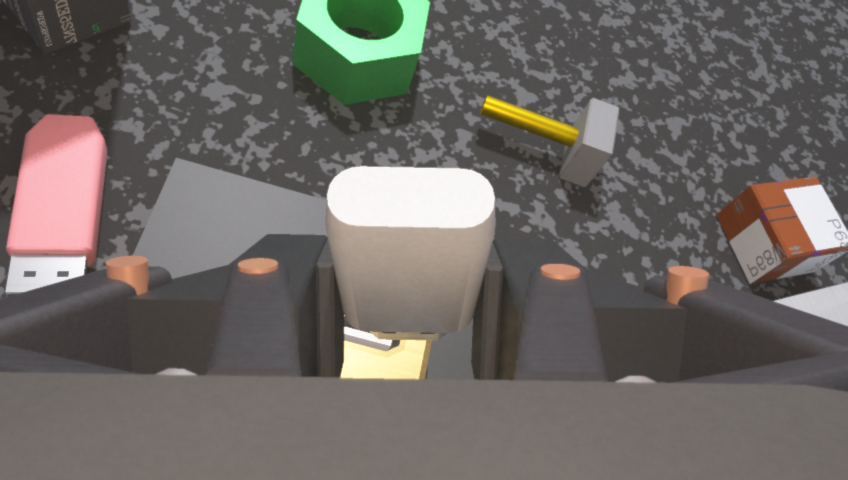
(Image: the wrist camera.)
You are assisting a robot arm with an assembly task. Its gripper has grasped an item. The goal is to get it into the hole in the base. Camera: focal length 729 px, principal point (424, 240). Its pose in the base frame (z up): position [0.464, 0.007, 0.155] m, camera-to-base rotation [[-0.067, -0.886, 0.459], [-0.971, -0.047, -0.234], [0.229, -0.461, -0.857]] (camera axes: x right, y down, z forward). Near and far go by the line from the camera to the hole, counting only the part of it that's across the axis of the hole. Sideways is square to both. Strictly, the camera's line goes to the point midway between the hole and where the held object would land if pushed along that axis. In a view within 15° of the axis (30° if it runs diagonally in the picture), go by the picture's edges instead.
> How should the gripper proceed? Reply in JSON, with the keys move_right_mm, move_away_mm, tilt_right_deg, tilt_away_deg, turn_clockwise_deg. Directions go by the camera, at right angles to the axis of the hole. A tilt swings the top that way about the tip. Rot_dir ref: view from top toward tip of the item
{"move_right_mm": -6.6, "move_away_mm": 2.7, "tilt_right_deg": 10, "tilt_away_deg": 7, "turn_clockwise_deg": 10}
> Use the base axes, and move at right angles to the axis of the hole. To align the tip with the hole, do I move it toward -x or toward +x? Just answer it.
+x
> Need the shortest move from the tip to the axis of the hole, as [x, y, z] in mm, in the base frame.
[5.5, 4.5, 0.0]
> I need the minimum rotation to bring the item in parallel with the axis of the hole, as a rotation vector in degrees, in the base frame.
[12, 1, 0]
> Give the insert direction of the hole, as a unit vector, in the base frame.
[0.00, 0.00, -1.00]
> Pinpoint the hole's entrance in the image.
(363, 333)
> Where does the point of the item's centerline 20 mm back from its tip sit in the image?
(409, 280)
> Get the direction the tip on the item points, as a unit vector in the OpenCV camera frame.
[-0.03, 0.44, 0.90]
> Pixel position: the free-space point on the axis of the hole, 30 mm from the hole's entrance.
(394, 264)
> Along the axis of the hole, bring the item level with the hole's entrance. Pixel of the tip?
(388, 361)
